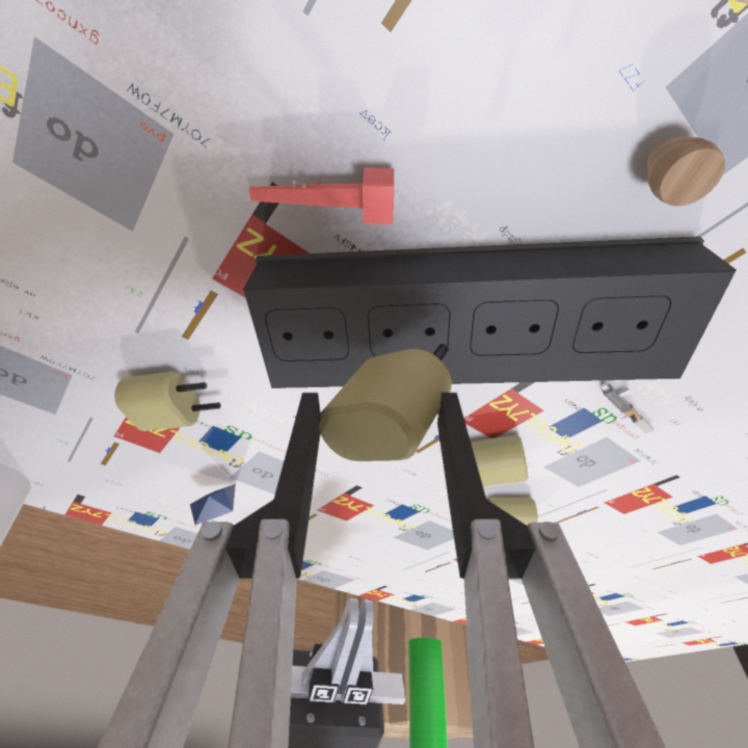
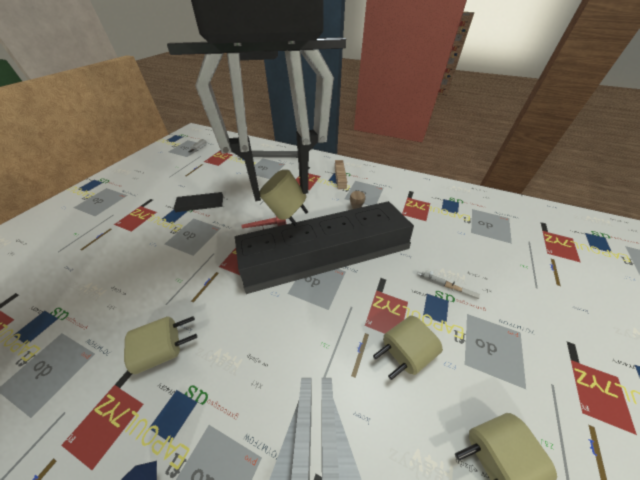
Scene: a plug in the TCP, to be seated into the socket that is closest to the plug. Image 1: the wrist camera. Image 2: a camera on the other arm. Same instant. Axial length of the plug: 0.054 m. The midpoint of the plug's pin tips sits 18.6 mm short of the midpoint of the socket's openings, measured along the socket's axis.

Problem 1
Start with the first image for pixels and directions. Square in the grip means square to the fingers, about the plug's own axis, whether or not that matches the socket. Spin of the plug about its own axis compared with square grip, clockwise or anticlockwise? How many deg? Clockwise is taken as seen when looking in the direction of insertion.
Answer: 30° anticlockwise

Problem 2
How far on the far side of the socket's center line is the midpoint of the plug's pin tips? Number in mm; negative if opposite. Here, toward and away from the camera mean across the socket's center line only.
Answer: -2.4

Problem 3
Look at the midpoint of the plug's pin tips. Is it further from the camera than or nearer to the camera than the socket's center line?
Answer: nearer

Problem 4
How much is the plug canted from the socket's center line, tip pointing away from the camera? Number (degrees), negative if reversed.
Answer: 5

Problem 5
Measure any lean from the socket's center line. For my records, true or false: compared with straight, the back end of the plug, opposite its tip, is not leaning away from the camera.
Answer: True

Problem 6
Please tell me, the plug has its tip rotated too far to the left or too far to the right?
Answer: Too far to the right.

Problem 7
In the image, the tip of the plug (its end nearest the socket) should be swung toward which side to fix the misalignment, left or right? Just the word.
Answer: left

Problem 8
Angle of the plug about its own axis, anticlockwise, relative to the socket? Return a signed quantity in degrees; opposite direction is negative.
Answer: 27

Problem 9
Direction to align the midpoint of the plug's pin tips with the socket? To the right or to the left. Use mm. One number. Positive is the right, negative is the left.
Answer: -5.9

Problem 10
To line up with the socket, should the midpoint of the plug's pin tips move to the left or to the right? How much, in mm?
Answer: 5.9 mm left

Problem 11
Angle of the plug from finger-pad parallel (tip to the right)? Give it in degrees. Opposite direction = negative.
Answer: 27

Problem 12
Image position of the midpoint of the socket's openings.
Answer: (408, 332)

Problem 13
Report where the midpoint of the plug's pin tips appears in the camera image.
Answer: (423, 352)

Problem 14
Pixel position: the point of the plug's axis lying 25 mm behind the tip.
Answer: (398, 386)

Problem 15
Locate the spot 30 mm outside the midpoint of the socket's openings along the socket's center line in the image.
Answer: (410, 375)

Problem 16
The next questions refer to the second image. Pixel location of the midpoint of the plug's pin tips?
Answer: (301, 218)

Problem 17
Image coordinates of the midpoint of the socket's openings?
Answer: (298, 234)

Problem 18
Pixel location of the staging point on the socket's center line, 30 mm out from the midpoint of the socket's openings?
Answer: (296, 212)

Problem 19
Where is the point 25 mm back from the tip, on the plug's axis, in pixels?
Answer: (289, 202)

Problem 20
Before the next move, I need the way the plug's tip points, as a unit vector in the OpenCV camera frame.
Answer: [0.45, 0.61, 0.65]

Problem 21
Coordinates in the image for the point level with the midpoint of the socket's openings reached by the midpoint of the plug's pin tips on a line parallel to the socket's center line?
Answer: (302, 231)

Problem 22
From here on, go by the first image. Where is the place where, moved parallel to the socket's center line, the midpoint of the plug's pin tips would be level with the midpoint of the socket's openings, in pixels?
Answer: (421, 326)

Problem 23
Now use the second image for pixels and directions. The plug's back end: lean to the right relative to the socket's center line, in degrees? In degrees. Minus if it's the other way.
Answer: -25

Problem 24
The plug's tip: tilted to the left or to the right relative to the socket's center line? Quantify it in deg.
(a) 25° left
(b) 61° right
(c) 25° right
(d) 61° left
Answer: c

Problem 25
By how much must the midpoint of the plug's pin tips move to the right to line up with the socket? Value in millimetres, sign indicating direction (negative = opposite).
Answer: -5.1

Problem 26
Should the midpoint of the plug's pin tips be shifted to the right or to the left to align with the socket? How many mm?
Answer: 5.1 mm left
